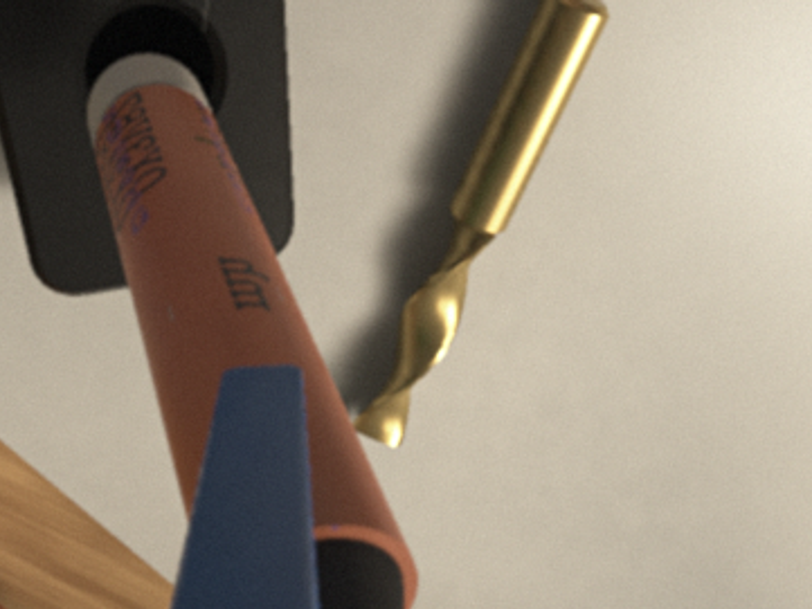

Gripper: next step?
Move the gripped object 2 mm to the right and 2 mm away from the viewer. Then slide it straight in.
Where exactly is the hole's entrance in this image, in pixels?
(152, 78)
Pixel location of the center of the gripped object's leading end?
(145, 112)
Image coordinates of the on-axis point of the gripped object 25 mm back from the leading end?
(175, 197)
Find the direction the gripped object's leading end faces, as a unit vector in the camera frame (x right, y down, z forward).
[-0.21, -0.67, 0.71]
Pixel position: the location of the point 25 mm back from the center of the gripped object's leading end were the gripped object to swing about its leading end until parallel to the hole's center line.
(175, 197)
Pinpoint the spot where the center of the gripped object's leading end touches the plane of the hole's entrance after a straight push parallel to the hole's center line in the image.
(132, 72)
